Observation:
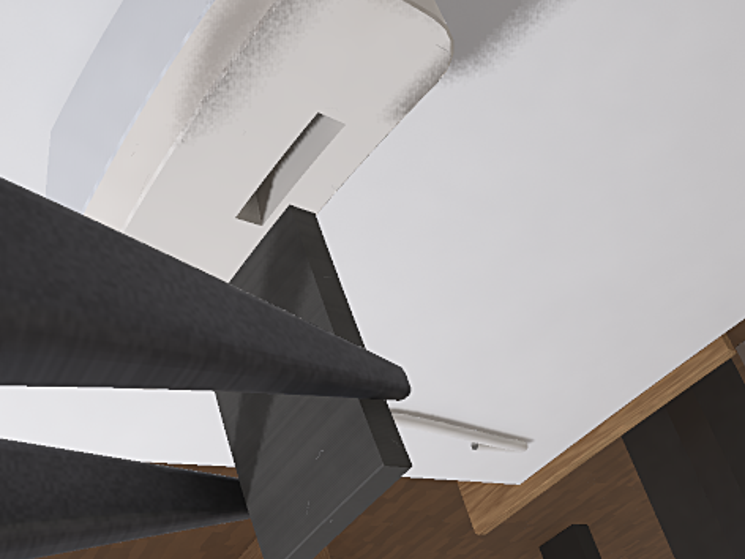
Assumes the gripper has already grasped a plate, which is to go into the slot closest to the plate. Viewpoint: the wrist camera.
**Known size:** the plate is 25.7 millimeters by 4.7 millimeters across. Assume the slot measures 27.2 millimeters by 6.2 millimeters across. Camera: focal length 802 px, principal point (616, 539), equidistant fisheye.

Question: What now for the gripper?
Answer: Swing the plate's tail end 4.0° left, pivoting on its tip. Twist it 2.2° counterclockwise, as seen from its tail end. Shift the plate 0.88 cm right and 1.09 cm away from the camera. Then guide it straight in.

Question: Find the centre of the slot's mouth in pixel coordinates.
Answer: (287, 171)

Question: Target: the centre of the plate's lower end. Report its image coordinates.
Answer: (252, 269)

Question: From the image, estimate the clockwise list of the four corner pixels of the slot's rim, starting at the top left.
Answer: (318, 112), (346, 124), (262, 226), (235, 218)

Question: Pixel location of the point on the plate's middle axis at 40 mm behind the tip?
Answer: (328, 503)

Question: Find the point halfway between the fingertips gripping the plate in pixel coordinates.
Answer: (336, 446)

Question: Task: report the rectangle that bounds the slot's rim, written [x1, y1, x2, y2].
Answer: [235, 112, 346, 226]

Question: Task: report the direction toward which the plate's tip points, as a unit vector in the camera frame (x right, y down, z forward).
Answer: [-0.44, -0.87, 0.25]

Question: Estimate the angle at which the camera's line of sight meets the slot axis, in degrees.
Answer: 42.1°

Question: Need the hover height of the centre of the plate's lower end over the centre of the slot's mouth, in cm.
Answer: 3.13 cm

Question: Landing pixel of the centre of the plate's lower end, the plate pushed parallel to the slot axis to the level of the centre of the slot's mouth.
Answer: (231, 139)

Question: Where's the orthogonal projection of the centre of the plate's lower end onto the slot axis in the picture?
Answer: (317, 299)

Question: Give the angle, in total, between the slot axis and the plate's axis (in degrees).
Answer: 4.0°
